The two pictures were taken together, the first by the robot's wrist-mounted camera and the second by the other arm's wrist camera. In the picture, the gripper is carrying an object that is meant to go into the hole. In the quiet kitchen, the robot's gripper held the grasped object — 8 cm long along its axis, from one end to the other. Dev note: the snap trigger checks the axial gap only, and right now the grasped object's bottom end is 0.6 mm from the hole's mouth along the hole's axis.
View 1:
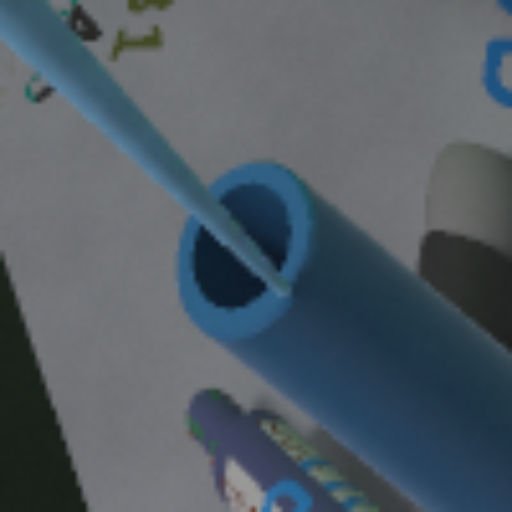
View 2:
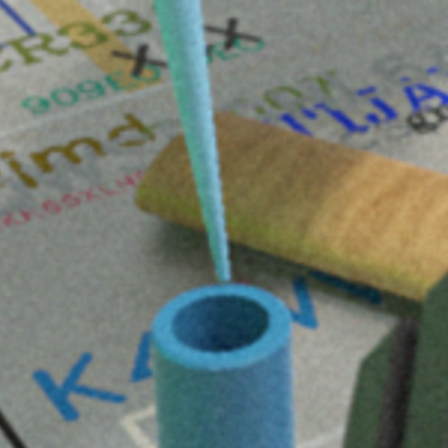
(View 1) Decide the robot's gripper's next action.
Swing the object's back end 5.9 degrees toward the bottom of the picture and 2.4 degrees away from the viewer, pivoting on its tip. Move the object 7.1 mm away from the viewer. Then slide it straight in.
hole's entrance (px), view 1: (240,244)
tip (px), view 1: (285,290)
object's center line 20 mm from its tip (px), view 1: (124,123)
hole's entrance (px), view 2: (221,323)
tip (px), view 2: (224,278)
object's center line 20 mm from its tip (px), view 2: (195,111)
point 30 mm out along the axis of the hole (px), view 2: (208,65)
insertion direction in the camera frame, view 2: [-0.01, 0.92, 0.39]
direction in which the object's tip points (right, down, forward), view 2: [0.10, 0.92, 0.37]
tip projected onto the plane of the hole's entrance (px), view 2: (224,283)
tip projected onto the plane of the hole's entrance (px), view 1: (290,294)

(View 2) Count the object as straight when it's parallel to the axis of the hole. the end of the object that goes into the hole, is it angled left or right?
right
